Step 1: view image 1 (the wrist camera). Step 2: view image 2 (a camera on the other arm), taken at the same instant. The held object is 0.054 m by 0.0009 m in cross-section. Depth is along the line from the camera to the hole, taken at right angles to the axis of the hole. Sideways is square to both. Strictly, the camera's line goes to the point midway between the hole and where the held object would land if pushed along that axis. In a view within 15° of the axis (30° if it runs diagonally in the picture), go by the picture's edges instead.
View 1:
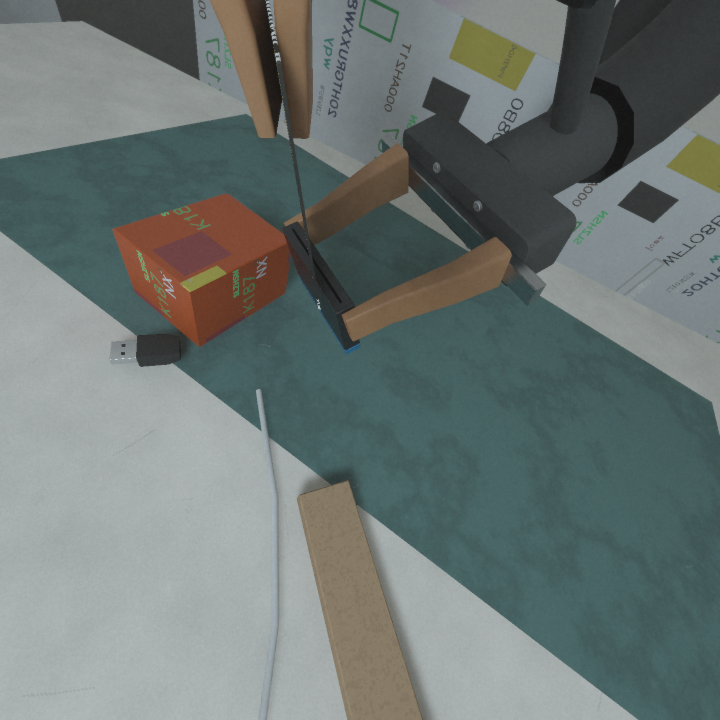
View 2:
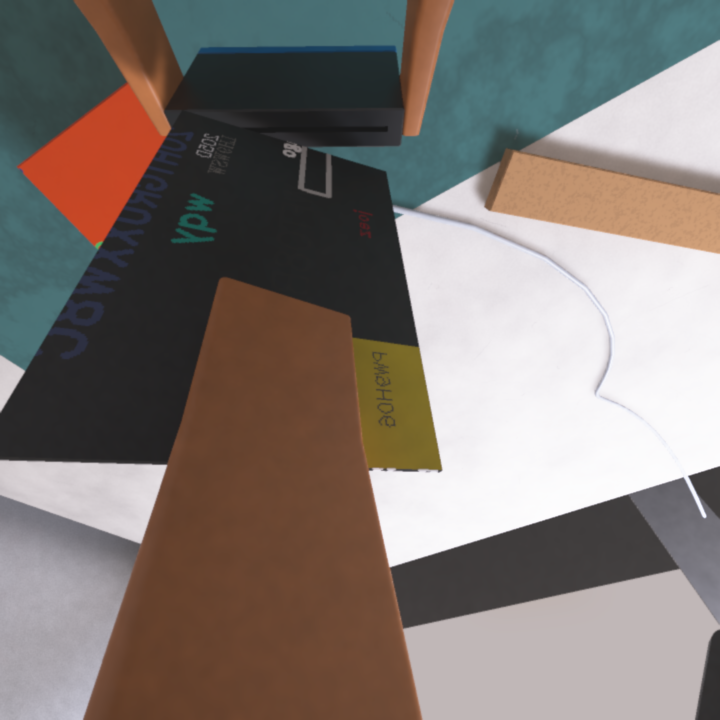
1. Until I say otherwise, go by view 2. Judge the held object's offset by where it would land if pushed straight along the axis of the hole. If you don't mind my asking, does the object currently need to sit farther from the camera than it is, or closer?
closer

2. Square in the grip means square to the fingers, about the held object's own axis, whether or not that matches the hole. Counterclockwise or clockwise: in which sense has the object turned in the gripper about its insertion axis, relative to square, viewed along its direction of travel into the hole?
Counterclockwise

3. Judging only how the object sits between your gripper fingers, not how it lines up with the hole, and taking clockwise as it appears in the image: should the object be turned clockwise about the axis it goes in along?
Yes

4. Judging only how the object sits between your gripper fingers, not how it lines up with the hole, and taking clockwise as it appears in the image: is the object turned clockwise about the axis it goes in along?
No

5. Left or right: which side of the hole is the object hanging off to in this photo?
right

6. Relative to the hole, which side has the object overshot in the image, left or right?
Right

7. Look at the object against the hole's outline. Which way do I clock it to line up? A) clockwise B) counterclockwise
B

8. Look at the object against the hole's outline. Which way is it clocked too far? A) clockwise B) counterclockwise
A

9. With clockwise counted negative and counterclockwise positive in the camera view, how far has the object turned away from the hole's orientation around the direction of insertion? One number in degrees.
-18°

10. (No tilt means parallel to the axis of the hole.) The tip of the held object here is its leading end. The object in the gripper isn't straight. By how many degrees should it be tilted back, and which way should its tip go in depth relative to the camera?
5°, tip toward the camera

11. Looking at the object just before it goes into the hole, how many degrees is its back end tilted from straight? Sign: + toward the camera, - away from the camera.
+5°
